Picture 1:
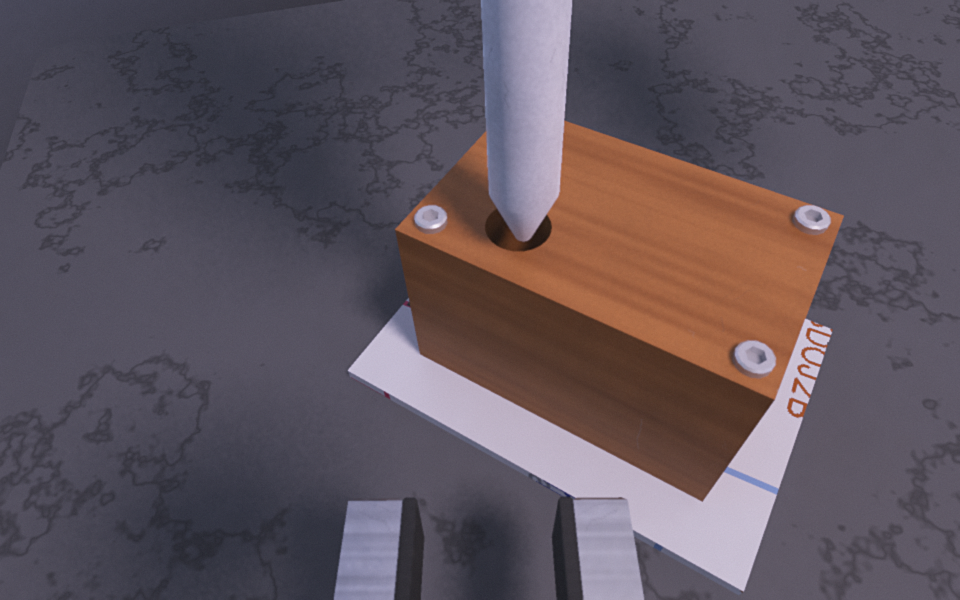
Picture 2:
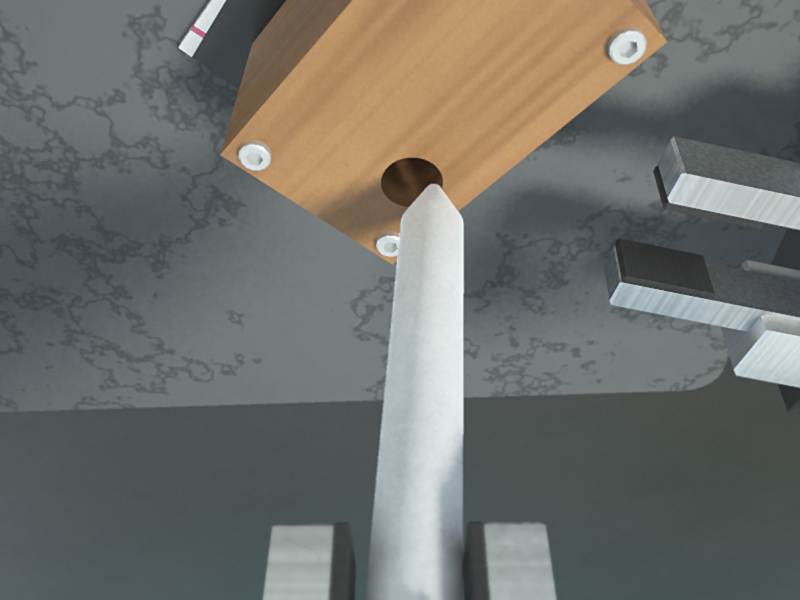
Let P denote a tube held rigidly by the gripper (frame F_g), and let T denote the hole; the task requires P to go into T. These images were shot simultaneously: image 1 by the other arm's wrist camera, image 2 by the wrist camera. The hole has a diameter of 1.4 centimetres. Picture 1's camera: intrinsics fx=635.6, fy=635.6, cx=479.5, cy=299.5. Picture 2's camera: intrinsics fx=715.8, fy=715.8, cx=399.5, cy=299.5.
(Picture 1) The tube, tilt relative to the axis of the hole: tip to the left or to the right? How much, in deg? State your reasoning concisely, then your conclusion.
Tip at (523, 235)
30 mm back along its center line: (525, 103)
If it were straight, that would be at (527, 110)
The difference has a component of 2.6 px to the left
At about 6.09 px/mm, that's 2.6 / 6.09 = 0.4 mm
Its tail end leans asin(0.4 / 30) = 1° that way, so its tip points to the right
=> right, 1°
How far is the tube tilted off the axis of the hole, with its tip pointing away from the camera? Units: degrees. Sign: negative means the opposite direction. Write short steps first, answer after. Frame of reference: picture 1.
If it were straight, the tube would be seen about 43° from end-on
It's seen about 46° from end-on
Its tail end leans 46 - 43 = 3° further from the camera, so its tip points nearer to the camera
=> -3
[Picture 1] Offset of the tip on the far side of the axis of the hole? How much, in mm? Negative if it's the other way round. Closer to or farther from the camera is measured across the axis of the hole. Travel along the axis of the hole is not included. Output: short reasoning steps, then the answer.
Picture 1: tip at (523, 235), hole at (518, 226)
Picture 2: tip at (433, 189), hole at (411, 183)
Let g be the gap along the axis, d the offset away from picture 1's camera, and s the offset to the right in picture 1
s ≈ 1.1 mm
In picture 1 it looks -1.8 mm out along the axis: 0.69 g + 0.72 d = -1.8
In picture 2 it looks 4.8 mm across the axis (right is positive): -0.96 d + 0.26 s = 4.8
Solving: g = 2.3 mm, d = -4.7 mm
=> -4.7
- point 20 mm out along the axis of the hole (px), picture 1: (520, 150)
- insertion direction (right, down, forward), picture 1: [0.03, 0.60, 0.80]
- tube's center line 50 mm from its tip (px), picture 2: (424, 369)
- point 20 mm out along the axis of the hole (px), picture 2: (412, 243)
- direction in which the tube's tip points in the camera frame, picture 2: [0.06, -0.73, 0.68]
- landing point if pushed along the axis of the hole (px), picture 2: (433, 183)
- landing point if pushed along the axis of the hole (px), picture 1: (523, 243)
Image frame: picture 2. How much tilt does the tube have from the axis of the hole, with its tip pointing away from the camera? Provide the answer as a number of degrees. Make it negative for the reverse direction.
0
